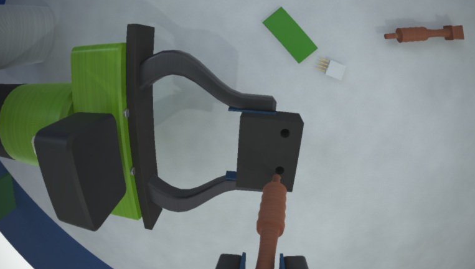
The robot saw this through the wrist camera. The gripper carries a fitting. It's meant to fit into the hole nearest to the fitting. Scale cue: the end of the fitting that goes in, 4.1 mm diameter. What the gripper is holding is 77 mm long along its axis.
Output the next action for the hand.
Tilt the fitting's tail end 6° right and 4° closer to the camera, pivoting on its tip. Move the fitting 2.0 mm right and 3.1 mm closer to the camera. Then push it straight in.
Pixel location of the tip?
x=276, y=177
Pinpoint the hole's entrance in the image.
x=279, y=170
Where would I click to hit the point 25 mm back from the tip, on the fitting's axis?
x=272, y=209
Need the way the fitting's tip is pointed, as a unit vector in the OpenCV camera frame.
[0.12, -0.40, 0.91]
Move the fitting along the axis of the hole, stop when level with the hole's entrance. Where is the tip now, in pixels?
x=276, y=176
